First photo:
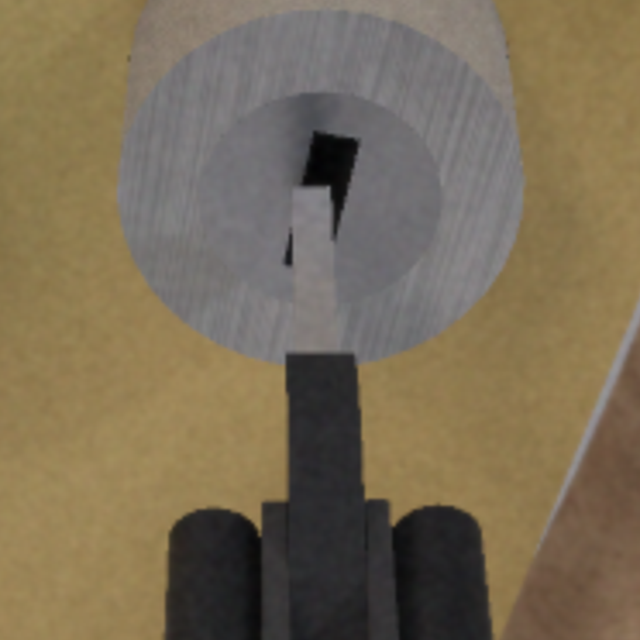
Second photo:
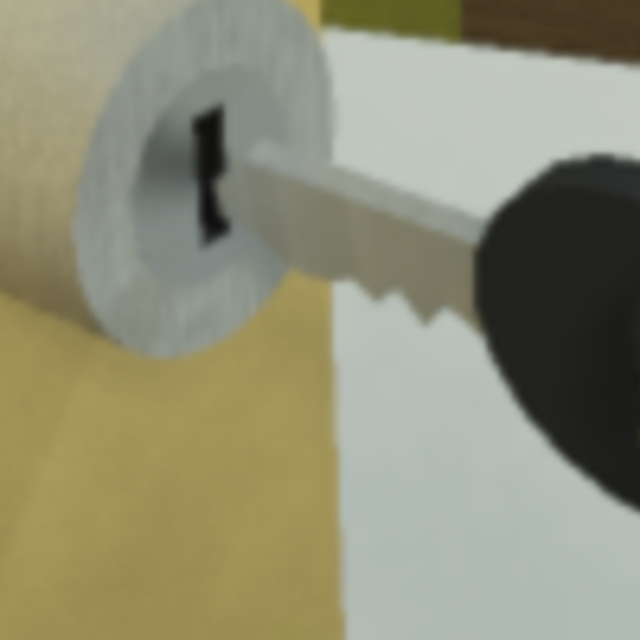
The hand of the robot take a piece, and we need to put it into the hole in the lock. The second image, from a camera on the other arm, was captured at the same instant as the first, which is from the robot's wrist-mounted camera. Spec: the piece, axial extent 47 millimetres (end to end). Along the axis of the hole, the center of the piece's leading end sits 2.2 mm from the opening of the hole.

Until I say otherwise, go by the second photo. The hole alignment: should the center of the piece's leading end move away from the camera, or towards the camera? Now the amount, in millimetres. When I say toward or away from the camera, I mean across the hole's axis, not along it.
Away, 1 mm
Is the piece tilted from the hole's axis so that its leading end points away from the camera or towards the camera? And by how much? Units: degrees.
Towards, 1°
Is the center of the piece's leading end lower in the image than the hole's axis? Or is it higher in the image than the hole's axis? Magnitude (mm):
0 mm
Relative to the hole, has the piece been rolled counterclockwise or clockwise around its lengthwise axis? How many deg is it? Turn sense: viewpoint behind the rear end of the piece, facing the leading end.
Counterclockwise, 12°
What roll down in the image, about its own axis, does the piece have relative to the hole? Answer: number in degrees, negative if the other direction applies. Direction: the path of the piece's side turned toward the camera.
12
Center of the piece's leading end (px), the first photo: (310, 223)
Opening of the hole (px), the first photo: (320, 203)
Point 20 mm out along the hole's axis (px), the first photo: (323, 414)
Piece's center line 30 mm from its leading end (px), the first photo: (320, 570)
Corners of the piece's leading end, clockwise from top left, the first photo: (291, 204), (328, 203), (328, 242), (291, 242)
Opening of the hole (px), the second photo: (211, 176)
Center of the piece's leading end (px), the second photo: (230, 190)
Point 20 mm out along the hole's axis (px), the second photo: (453, 270)
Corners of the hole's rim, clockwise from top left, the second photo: (191, 118), (222, 102), (230, 232), (200, 249)
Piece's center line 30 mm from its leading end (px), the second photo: (613, 335)
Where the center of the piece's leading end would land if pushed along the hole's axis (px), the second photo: (204, 180)
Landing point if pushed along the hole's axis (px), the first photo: (310, 202)
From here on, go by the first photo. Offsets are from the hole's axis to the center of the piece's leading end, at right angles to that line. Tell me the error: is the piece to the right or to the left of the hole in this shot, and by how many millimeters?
To the left, 1 millimeter
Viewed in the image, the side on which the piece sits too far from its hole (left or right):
Left
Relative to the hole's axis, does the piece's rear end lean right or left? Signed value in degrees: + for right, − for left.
1
